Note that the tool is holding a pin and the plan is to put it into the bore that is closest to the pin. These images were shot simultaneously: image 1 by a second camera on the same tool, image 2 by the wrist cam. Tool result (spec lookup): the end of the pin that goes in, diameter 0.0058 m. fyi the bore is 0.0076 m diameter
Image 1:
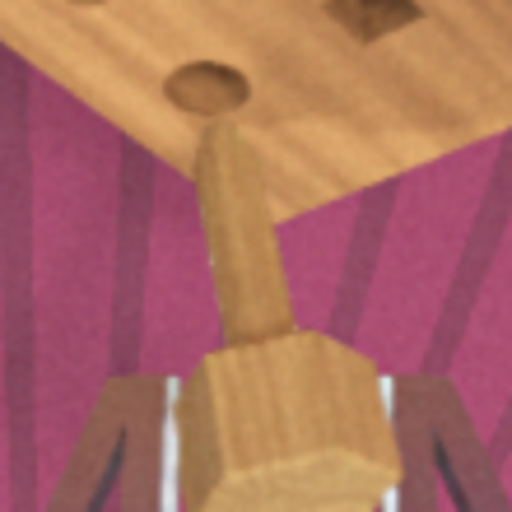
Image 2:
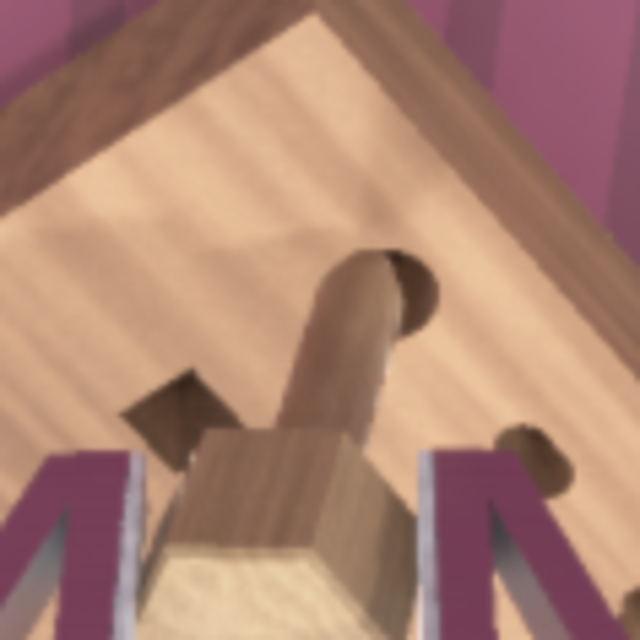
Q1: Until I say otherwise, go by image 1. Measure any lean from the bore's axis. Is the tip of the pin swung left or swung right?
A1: It's swung left.
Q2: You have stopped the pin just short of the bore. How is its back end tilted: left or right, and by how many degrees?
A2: Right, 11°
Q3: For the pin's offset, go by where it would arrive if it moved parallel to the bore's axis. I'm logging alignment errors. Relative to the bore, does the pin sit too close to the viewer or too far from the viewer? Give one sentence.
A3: It sits too far from the viewer.
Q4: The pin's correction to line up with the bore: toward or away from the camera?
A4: Toward
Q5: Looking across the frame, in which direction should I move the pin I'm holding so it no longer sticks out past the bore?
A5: To the left.
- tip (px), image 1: [219, 132]
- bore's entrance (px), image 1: [207, 89]
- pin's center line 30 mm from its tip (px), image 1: [282, 438]
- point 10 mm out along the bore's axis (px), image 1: [203, 183]
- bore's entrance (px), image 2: [383, 295]
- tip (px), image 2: [369, 268]
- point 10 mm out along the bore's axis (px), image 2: [385, 392]
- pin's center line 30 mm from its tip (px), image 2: [275, 586]
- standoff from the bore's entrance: 1.9 mm
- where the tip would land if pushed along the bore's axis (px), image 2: [368, 250]
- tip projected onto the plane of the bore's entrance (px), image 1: [219, 114]
